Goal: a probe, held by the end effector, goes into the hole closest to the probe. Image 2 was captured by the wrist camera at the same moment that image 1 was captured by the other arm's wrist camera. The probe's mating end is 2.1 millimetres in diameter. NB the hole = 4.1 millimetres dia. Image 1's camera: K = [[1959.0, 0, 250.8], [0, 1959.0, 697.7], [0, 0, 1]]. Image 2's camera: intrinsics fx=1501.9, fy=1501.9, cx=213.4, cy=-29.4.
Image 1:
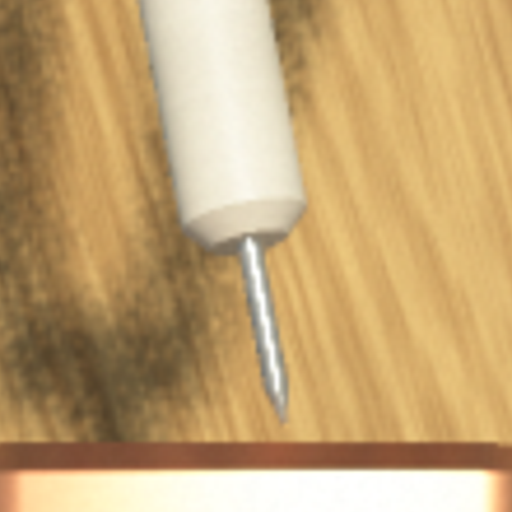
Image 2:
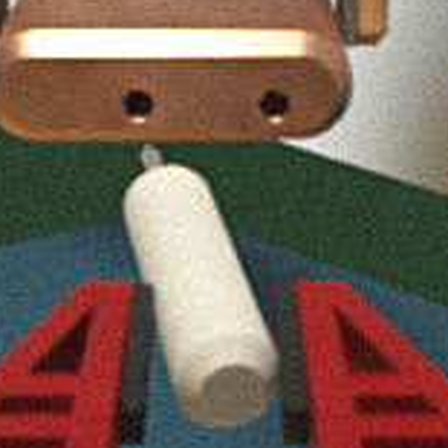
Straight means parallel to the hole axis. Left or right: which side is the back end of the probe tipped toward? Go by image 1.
Left
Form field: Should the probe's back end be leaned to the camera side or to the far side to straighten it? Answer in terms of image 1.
The back end should be leaned 4.1° to the camera side.
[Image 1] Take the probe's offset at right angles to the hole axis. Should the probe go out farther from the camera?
No
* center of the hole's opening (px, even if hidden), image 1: [299, 450]
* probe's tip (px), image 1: [284, 424]
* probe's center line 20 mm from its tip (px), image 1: [238, 186]
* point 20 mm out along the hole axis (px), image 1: [300, 195]
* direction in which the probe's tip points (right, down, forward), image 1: [0.19, 0.98, -0.03]
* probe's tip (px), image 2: [146, 145]
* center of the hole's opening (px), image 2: [137, 105]
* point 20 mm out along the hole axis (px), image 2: [129, 162]
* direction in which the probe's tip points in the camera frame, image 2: [-0.19, -0.32, 0.93]
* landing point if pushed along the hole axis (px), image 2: [147, 138]
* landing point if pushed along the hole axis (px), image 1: [284, 454]
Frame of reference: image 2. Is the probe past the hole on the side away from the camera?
Yes
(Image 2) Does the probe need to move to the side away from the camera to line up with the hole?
No
